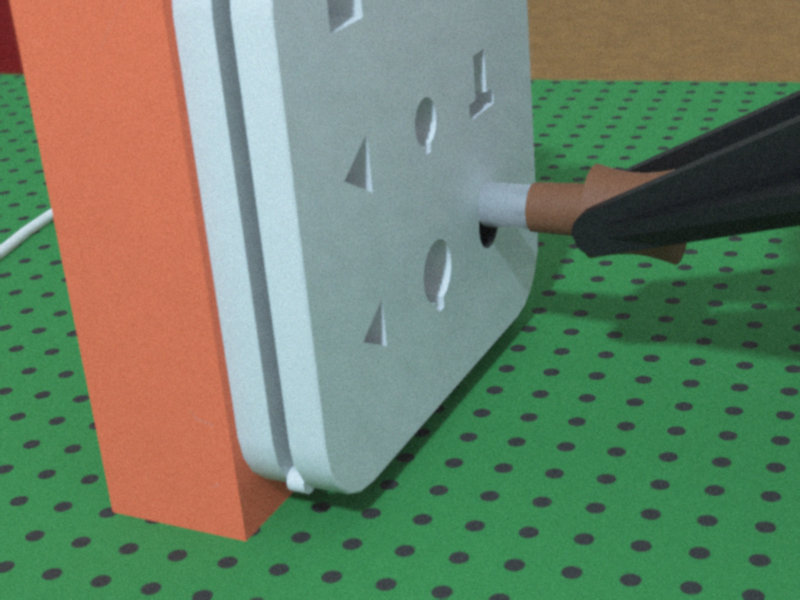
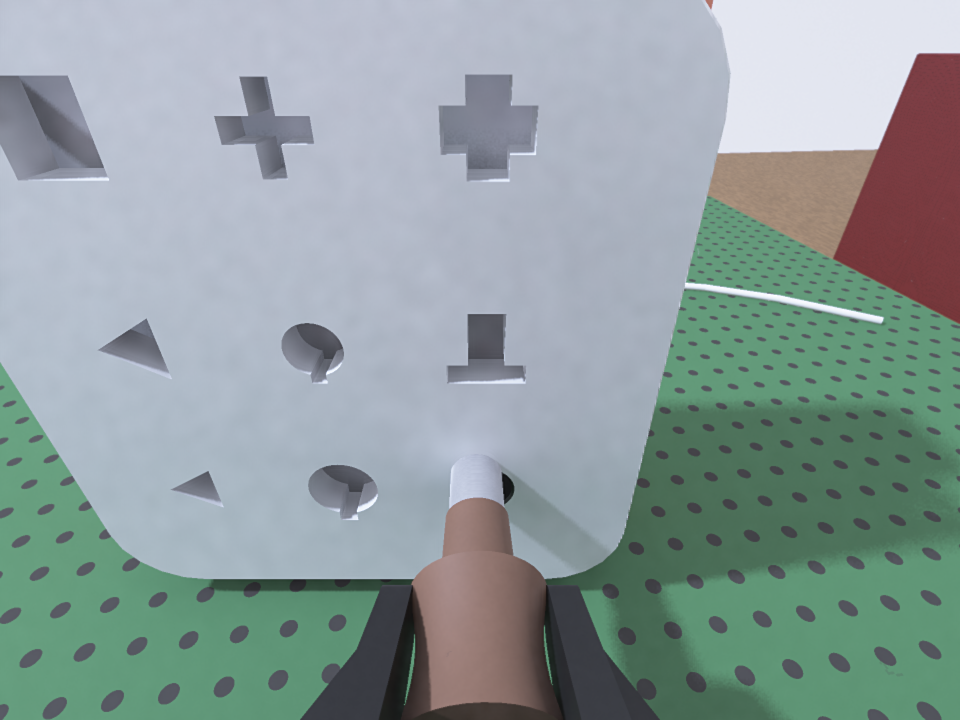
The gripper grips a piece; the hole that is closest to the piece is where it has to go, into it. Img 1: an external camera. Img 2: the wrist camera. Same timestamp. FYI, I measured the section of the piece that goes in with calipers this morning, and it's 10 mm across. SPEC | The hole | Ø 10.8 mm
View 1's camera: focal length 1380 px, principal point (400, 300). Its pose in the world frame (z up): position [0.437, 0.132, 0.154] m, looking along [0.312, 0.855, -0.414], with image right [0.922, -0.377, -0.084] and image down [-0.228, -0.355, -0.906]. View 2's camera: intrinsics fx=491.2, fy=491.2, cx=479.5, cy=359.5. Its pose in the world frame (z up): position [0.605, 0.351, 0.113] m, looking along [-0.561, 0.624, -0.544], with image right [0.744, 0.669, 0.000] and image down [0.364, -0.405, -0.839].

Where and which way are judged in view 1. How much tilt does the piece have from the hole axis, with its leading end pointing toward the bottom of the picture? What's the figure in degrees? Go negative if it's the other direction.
+1
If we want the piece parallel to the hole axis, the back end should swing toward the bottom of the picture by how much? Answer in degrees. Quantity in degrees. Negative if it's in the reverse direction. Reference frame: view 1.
+1
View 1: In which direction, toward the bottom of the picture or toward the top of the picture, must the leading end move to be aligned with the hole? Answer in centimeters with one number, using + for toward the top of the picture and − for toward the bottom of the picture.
-0.42
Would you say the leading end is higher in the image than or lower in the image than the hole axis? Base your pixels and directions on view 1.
Higher
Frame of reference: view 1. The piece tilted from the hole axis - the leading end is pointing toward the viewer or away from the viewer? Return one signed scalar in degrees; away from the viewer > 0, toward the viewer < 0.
-1
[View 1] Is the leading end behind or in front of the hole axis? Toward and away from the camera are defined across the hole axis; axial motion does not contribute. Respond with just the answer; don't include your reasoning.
In front
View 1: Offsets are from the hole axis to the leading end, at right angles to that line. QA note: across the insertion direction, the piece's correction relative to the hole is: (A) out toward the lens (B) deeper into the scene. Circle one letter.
B
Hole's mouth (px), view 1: (489, 222)
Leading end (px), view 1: (485, 204)
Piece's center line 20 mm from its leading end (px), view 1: (569, 209)
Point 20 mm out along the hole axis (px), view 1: (571, 230)
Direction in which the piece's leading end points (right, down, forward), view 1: [-0.91, -0.09, 0.42]
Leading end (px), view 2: (476, 472)
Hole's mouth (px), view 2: (485, 489)
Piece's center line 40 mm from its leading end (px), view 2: (480, 698)
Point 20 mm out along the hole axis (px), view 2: (486, 580)
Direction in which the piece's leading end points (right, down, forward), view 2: [-0.02, -0.53, 0.85]
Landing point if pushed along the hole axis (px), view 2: (476, 471)
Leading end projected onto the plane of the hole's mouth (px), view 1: (484, 204)
